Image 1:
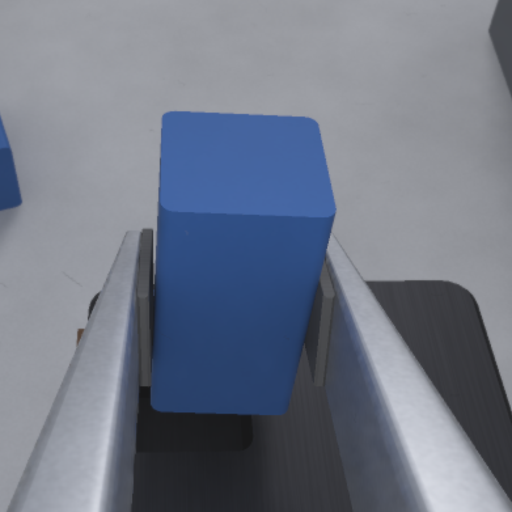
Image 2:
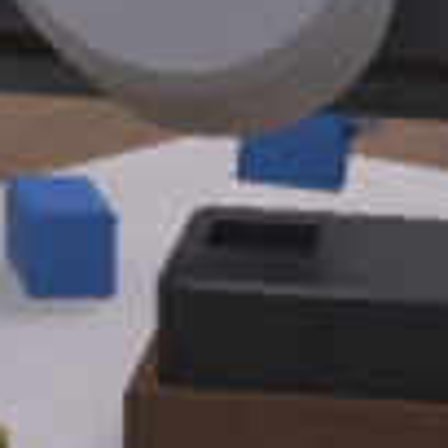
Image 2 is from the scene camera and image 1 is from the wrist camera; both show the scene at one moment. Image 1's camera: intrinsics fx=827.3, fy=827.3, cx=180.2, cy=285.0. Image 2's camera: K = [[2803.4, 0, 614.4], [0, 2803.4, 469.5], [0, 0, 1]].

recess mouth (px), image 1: [182, 392]
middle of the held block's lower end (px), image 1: [217, 359]
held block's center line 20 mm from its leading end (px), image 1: [228, 277]
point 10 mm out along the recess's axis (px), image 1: [182, 361]
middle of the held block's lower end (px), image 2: [291, 180]
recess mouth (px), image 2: [263, 234]
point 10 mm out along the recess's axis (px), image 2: [264, 190]
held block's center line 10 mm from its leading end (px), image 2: [296, 135]
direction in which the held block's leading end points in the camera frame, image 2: [-0.12, 0.97, 0.22]
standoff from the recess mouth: 13.0 mm
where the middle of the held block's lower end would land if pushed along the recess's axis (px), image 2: [289, 238]
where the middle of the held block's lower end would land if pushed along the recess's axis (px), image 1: [215, 400]

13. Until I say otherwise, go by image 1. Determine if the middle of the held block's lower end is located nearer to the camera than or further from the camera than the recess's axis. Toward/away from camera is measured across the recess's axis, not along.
nearer

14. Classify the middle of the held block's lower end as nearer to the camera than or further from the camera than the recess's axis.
nearer

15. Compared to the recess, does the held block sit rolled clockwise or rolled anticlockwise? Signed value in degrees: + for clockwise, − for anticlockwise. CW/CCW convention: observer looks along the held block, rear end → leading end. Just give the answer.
1

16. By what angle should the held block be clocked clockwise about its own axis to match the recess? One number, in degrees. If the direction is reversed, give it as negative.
-1

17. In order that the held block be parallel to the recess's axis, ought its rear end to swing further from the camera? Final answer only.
no
